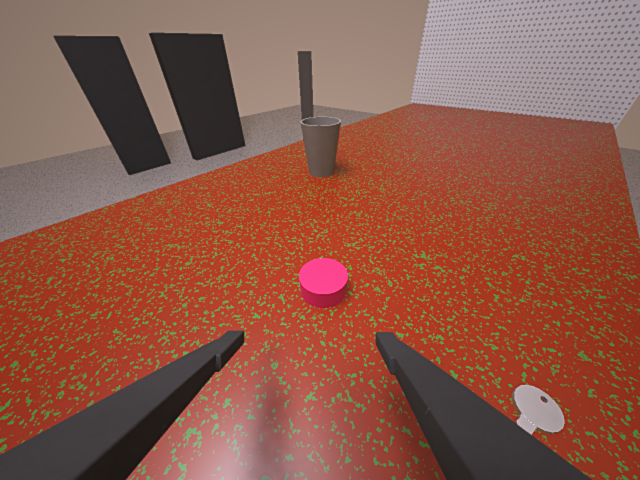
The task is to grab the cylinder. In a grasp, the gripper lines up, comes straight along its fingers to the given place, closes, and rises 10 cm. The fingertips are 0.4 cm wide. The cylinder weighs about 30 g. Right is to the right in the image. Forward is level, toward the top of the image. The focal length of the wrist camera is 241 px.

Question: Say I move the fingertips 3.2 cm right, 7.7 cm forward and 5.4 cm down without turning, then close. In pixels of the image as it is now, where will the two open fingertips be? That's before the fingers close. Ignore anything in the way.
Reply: (311, 290) and (388, 291)

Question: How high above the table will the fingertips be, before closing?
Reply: 1.0 cm

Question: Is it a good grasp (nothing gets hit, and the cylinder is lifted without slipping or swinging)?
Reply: No
